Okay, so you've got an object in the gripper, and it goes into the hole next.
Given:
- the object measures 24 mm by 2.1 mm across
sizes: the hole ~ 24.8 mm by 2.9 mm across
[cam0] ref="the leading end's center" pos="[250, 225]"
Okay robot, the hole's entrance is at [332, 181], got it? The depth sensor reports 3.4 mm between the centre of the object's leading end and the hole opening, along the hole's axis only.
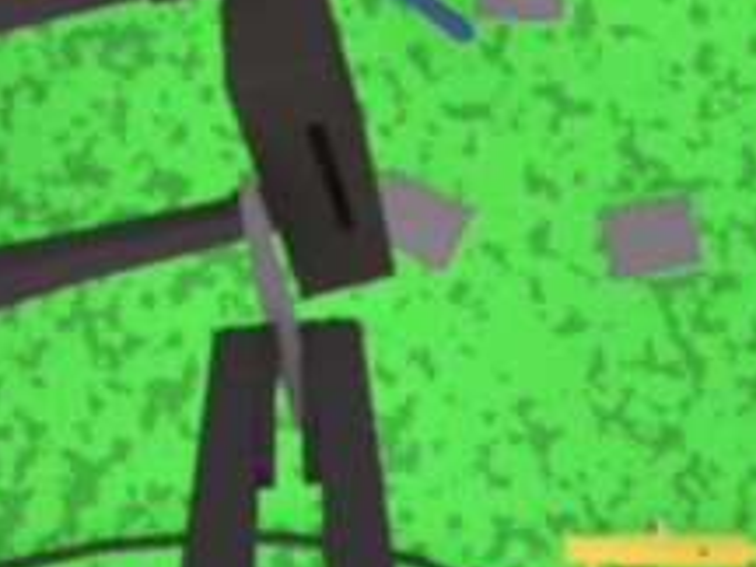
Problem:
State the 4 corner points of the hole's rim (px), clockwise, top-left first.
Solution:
[305, 128], [323, 123], [357, 230], [341, 235]
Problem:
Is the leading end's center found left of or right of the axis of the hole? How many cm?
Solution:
Left, 1.44 cm
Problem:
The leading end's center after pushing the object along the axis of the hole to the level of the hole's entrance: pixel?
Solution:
[249, 211]
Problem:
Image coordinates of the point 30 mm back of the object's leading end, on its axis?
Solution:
[293, 365]
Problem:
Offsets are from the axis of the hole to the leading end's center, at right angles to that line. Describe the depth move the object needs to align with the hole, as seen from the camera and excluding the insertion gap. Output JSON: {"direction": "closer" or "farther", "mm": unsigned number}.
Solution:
{"direction": "closer", "mm": 4.3}
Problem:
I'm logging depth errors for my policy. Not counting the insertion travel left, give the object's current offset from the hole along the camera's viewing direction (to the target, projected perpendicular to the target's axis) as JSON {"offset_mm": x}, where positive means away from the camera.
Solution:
{"offset_mm": 4.3}
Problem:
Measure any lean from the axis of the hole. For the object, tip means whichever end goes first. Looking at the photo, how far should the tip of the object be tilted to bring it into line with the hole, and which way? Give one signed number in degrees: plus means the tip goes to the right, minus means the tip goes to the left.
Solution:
9°
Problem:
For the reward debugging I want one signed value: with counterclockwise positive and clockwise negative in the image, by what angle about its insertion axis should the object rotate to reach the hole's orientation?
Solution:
11°
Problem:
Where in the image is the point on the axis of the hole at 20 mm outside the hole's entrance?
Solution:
[346, 269]
